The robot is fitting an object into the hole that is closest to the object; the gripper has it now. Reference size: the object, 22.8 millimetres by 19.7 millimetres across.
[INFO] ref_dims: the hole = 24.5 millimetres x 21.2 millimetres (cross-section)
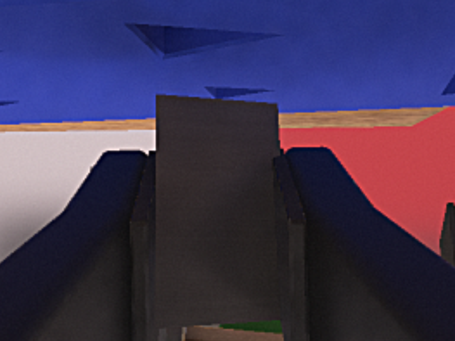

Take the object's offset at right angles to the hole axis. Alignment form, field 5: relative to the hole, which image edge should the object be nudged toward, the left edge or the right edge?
Left edge

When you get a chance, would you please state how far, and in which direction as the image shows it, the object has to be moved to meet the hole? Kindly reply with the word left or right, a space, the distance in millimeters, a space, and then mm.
left 1.4 mm

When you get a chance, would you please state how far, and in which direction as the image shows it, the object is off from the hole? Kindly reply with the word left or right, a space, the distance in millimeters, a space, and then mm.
right 1.4 mm

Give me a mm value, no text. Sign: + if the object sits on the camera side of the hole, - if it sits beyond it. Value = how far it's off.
-7.6

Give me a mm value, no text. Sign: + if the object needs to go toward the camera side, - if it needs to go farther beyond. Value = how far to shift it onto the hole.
7.6
